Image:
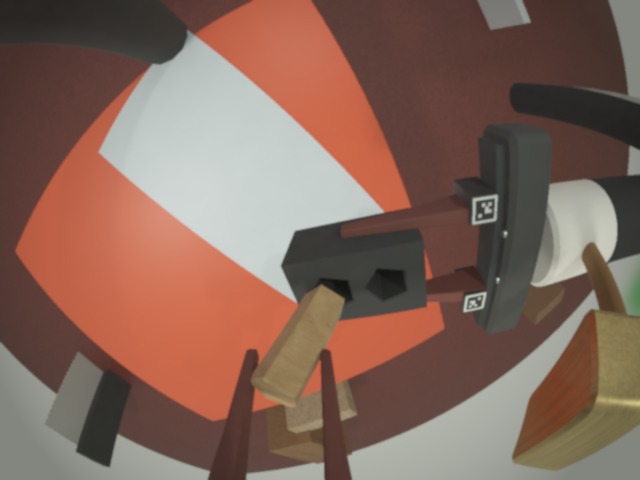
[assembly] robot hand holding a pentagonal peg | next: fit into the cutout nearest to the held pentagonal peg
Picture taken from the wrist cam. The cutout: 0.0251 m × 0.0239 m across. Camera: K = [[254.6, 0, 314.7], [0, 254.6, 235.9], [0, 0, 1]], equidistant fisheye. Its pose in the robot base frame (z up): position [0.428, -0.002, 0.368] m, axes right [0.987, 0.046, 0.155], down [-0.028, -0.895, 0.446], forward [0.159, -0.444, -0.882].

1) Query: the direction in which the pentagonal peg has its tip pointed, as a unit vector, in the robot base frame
[0.52, 0.10, -0.85]
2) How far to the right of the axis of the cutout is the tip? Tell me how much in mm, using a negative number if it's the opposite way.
-3.1
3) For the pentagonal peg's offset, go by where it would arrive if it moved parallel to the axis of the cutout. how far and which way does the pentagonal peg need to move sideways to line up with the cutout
3.1 mm right
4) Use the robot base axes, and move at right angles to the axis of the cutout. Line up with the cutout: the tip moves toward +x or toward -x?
+x
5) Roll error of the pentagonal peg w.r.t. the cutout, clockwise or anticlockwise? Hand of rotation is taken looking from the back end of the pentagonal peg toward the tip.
Clockwise
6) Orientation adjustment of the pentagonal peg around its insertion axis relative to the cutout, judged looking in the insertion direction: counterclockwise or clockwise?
counterclockwise
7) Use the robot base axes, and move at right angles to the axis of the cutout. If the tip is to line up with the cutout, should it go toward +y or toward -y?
+y
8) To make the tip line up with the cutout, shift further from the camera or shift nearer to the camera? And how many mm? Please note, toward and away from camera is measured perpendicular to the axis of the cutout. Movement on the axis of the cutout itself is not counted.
Nearer, 2.9 mm
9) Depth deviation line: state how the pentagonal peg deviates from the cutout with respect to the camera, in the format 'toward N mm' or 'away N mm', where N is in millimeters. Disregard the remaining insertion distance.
away 2.9 mm
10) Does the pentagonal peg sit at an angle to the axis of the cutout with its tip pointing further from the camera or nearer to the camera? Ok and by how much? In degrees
Nearer, 2 degrees
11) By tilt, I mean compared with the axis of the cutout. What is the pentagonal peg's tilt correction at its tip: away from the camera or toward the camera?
The tip needs 2° away from the camera.
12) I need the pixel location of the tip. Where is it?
(326, 300)
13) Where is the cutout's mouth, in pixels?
(332, 293)
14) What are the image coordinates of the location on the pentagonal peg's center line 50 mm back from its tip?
(287, 370)
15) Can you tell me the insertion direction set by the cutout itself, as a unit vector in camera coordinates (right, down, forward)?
[0.13, -0.50, 0.86]
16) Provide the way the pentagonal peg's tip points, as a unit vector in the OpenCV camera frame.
[0.39, -0.48, 0.79]
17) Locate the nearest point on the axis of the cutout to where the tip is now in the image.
(332, 297)
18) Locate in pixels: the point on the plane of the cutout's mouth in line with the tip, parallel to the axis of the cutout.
(326, 296)
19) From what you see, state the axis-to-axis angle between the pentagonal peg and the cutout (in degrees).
15 degrees
